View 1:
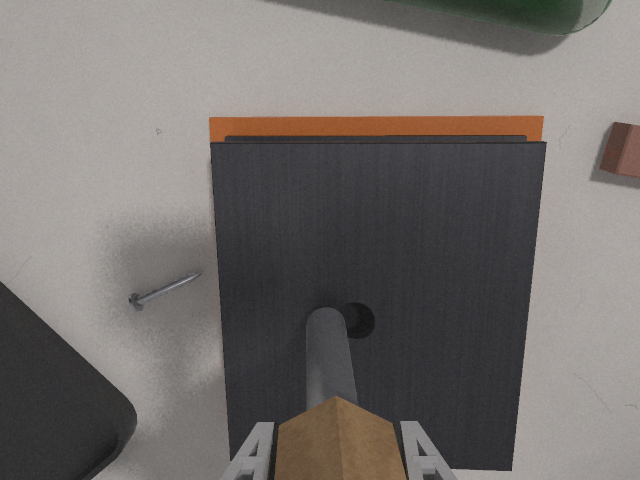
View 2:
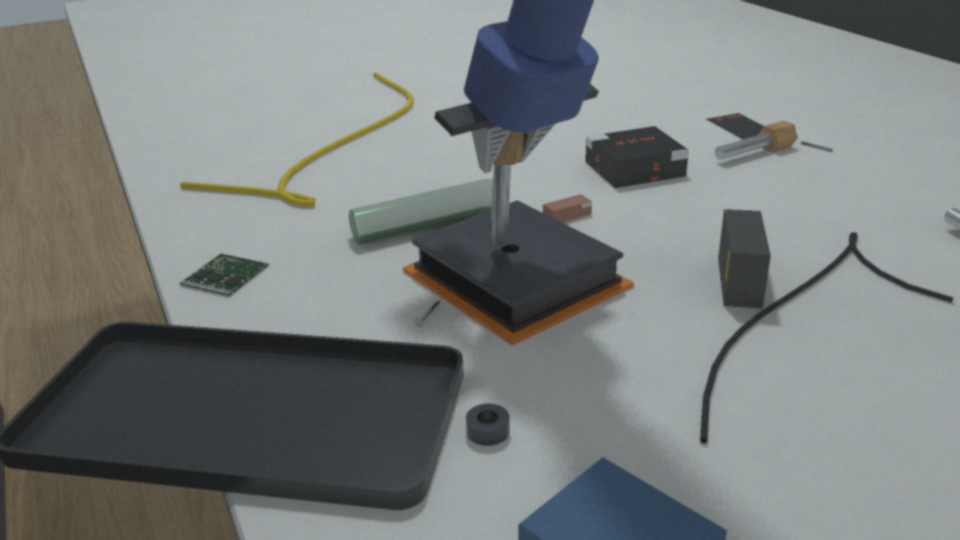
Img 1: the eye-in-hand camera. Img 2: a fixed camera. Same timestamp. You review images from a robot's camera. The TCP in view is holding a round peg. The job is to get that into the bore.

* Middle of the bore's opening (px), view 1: (354, 321)
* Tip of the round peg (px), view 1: (326, 325)
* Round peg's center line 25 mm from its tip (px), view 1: (329, 366)
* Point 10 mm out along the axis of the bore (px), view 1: (354, 335)
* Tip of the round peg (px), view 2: (498, 242)
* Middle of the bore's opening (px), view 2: (510, 248)
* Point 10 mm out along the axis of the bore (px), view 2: (510, 235)
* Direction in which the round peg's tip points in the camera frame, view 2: [-0.04, 0.89, 0.45]
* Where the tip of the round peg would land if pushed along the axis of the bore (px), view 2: (498, 251)
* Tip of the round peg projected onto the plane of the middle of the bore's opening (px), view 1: (327, 315)

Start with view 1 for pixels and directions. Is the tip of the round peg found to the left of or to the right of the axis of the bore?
Left

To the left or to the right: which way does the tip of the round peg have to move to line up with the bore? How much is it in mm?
8.7 mm right

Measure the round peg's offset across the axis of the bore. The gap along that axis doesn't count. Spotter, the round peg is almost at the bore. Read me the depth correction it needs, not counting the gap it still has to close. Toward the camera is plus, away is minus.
-1.4 mm

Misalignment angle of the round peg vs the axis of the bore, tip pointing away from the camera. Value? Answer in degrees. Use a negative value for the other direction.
1

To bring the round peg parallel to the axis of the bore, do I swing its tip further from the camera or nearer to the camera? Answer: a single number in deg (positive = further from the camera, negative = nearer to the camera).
-1

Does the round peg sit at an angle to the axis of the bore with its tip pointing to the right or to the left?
Left

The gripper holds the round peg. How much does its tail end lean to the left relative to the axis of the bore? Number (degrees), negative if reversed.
-5
